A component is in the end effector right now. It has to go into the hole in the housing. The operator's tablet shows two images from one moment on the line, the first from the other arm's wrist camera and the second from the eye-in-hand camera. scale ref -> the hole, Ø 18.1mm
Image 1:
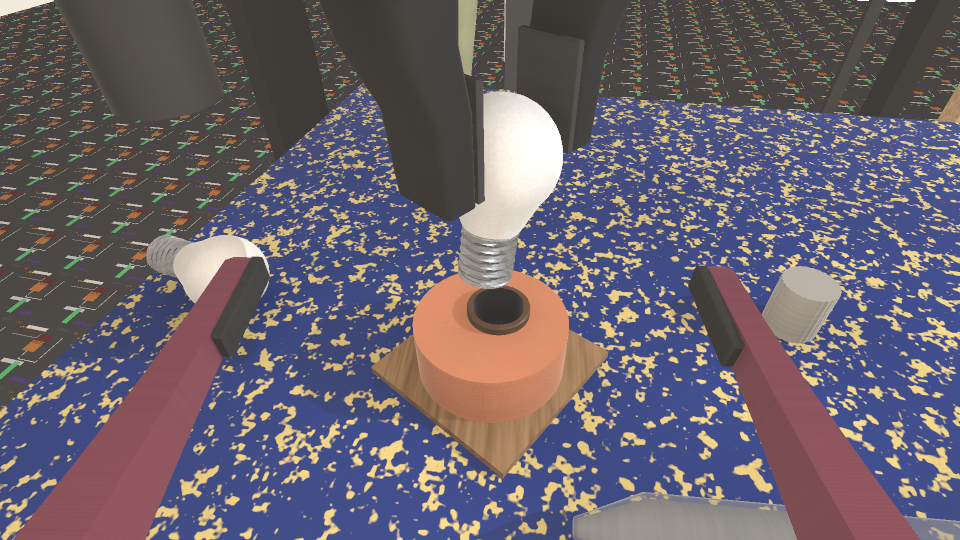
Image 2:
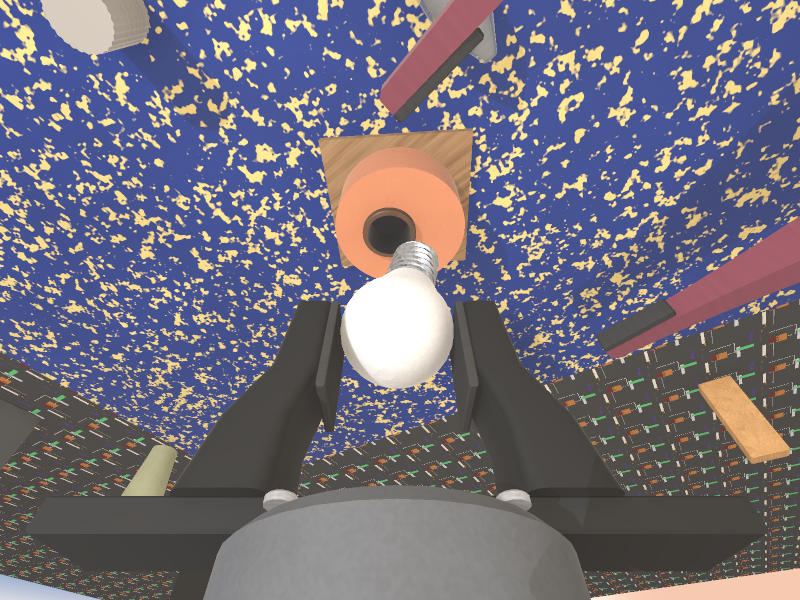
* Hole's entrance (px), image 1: [498, 305]
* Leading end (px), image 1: [484, 274]
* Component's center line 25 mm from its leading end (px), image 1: [494, 198]
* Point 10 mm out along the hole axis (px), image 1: [498, 284]
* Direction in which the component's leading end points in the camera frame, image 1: [-0.11, 0.83, 0.54]
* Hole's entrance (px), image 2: [389, 235]
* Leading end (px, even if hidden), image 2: [416, 259]
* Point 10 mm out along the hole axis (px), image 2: [389, 248]
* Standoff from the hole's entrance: 0.0230 m
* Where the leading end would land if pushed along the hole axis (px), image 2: [414, 227]
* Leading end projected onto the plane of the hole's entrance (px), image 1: [485, 326]
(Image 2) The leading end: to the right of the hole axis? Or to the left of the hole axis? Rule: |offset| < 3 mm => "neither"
Right
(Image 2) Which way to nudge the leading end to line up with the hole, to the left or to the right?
Left
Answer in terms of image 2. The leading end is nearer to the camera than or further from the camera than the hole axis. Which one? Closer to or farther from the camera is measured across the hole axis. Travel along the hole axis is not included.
Nearer
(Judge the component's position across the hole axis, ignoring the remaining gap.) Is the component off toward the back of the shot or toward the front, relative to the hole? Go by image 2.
Toward the front
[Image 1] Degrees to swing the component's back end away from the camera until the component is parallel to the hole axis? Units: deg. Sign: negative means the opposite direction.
-8
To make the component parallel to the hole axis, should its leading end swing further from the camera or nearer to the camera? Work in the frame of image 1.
Further
